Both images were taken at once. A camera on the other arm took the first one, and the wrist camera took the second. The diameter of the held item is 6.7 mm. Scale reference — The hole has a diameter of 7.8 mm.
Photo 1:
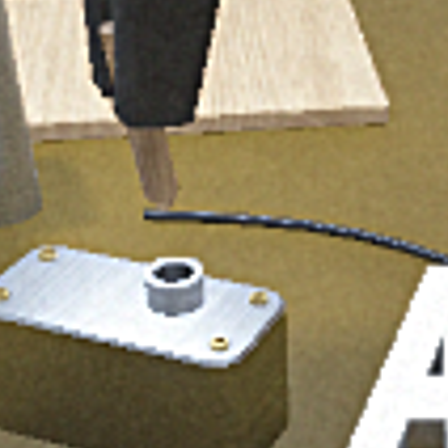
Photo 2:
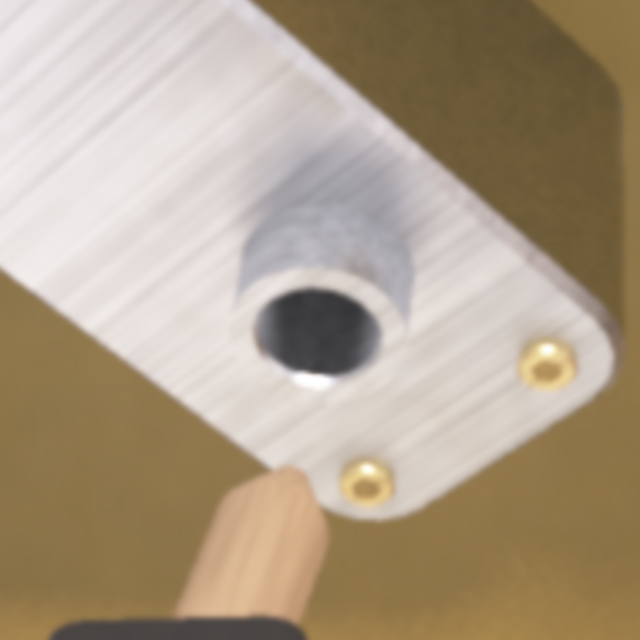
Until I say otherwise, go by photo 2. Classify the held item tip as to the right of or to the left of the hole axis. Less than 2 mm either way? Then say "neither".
neither
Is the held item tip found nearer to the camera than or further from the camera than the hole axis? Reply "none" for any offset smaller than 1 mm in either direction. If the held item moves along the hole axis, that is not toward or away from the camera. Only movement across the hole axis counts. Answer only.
none
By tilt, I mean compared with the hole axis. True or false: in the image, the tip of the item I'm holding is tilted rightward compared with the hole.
True
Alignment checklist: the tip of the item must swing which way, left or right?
left
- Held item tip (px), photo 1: (166, 208)
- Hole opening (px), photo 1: (173, 271)
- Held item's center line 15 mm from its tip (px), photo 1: (148, 139)
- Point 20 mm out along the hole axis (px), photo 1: (166, 179)
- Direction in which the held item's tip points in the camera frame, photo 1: [0.15, 0.84, 0.53]
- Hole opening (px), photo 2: (317, 337)
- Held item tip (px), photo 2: (291, 477)
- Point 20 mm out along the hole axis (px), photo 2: (285, 565)
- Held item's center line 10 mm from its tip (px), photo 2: (245, 598)
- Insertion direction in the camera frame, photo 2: [0.10, -0.68, 0.73]
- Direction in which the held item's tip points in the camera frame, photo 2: [0.26, -0.66, 0.71]
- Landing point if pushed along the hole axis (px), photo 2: (313, 328)
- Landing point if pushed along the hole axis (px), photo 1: (171, 270)
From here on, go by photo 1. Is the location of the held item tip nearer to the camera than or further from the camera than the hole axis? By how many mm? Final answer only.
Further, 1 mm
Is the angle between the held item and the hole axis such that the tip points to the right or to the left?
Right
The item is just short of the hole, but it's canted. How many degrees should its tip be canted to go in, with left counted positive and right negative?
+9°
